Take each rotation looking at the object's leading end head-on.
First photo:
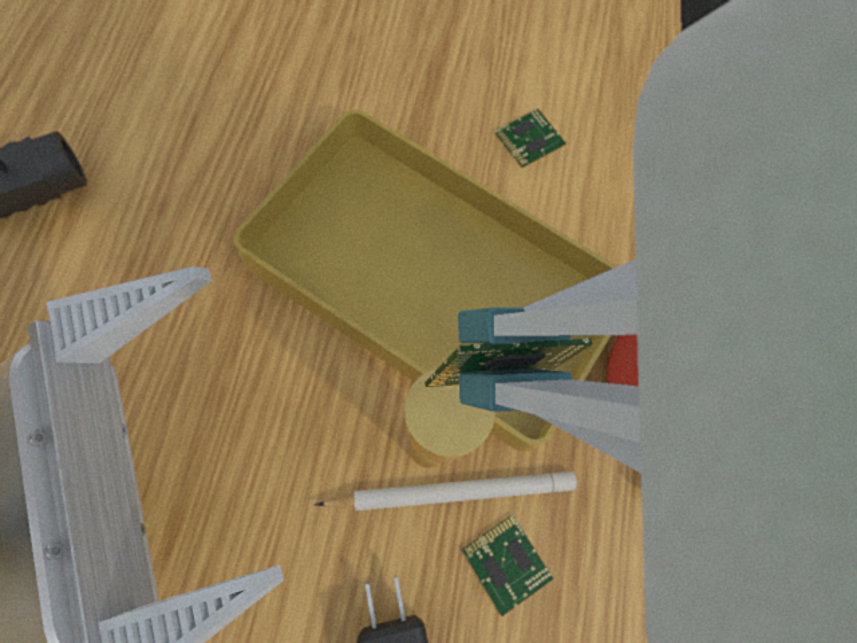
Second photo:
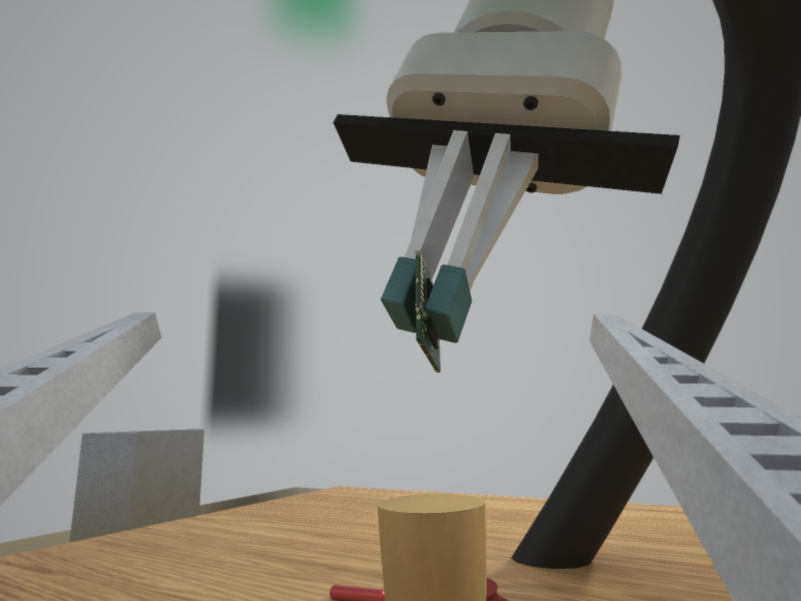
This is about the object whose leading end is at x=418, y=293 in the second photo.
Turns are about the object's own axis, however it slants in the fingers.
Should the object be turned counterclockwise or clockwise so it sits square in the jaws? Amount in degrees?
Clockwise, 20°

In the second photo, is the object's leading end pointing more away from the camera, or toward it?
Toward
